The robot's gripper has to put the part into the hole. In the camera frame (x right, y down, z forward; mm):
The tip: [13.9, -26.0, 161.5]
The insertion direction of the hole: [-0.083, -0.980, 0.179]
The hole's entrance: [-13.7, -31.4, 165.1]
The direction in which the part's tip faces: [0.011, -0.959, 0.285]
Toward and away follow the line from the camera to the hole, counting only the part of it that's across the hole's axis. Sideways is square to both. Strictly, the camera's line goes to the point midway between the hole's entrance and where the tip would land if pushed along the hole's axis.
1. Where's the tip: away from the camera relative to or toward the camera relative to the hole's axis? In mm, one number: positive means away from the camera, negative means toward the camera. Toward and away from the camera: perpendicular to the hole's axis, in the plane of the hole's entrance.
-1.8
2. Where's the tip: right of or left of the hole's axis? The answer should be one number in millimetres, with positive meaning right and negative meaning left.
27.1
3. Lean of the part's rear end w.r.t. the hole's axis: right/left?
left
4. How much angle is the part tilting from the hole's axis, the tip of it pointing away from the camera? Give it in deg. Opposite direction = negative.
6.4
